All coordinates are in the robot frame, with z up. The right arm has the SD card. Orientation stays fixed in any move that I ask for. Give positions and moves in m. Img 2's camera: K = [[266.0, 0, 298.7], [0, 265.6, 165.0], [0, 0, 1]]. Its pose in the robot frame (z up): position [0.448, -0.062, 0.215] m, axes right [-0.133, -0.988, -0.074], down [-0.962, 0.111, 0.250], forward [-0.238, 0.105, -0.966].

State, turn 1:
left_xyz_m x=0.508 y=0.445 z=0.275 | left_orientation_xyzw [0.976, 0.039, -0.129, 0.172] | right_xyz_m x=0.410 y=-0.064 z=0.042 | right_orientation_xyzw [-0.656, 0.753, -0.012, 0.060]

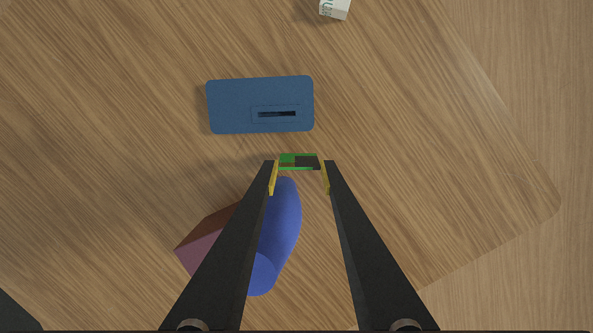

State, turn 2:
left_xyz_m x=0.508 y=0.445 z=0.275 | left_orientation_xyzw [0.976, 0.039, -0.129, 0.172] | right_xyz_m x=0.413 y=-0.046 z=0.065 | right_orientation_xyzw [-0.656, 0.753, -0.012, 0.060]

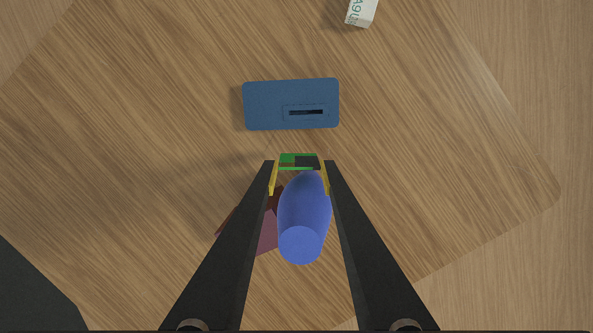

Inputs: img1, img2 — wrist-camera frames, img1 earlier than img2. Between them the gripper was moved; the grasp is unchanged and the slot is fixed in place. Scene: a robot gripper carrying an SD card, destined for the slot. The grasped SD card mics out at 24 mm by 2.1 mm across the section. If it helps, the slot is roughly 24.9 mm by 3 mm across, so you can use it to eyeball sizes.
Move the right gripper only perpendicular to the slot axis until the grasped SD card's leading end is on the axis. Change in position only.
x=0.026 y=-0.007 z=0.000
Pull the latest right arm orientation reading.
[-0.656, 0.753, -0.012, 0.060]
